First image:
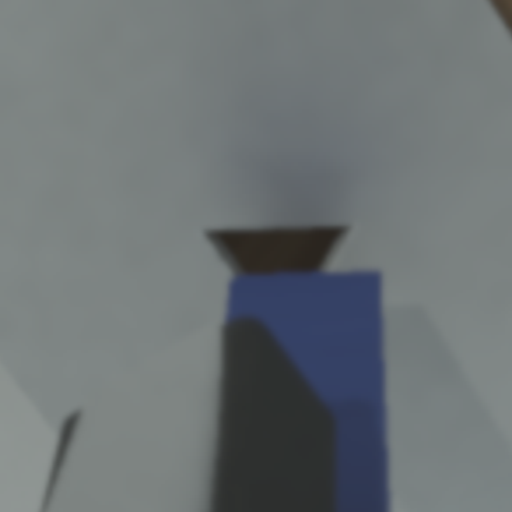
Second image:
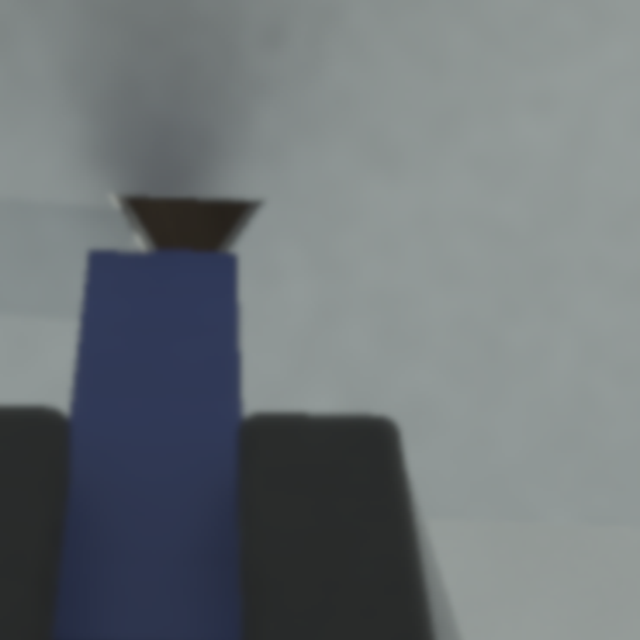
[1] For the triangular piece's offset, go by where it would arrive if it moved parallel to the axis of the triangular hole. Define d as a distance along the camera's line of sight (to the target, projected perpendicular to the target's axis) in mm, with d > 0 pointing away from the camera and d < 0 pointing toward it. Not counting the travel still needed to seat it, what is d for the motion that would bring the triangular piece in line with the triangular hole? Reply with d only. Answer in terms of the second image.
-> -1.5
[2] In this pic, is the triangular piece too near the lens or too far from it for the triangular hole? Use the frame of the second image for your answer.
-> Too far
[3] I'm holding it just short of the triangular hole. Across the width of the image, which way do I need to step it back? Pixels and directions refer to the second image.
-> To the right.
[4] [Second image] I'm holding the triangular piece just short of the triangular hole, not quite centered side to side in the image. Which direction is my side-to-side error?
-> Leftward.
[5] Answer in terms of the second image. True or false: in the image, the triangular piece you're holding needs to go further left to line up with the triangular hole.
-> False
